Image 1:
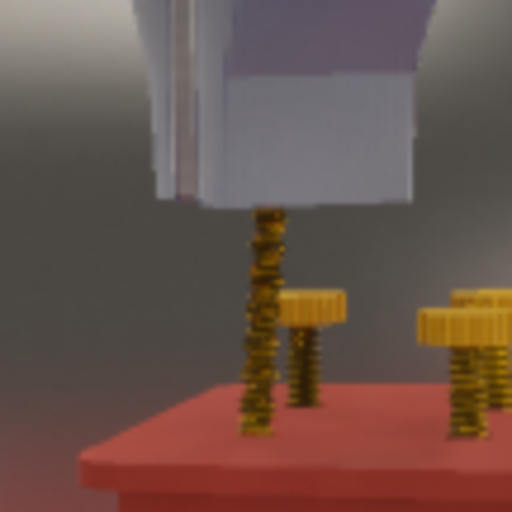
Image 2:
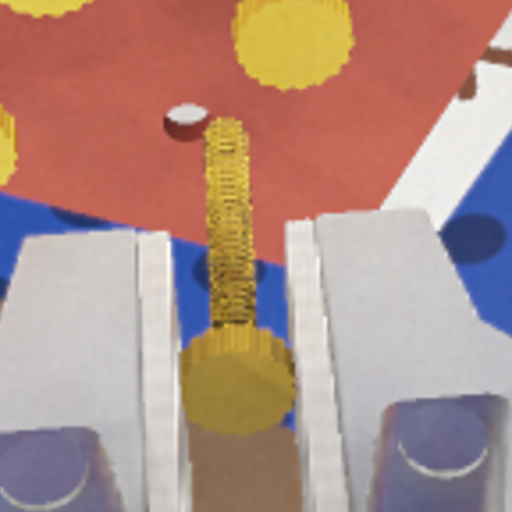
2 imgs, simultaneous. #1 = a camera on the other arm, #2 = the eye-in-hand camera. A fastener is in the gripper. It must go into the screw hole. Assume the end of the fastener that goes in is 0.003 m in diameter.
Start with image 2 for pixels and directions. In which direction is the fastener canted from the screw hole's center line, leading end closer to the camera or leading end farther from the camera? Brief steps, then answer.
If it were straight, the fastener would be seen about 43° from end-on
It's seen about 37° from end-on
Its back end leans 43 - 37 = 6° closer to the camera, so its leading end points farther from the camera
Answer: Farther
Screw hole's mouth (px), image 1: (260, 432)
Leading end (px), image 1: (255, 434)
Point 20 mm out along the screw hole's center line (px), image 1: (253, 170)
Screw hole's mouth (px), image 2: (187, 123)
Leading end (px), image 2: (225, 134)
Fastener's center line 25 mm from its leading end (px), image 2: (237, 387)
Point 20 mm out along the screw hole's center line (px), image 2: (201, 342)
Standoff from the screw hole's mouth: 0.3 mm
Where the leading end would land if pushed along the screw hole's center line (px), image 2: (225, 131)
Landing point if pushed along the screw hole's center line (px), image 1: (255, 437)

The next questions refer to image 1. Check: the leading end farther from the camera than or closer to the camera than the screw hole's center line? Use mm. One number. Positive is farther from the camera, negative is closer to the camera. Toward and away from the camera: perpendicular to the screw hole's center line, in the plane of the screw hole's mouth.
-2.7
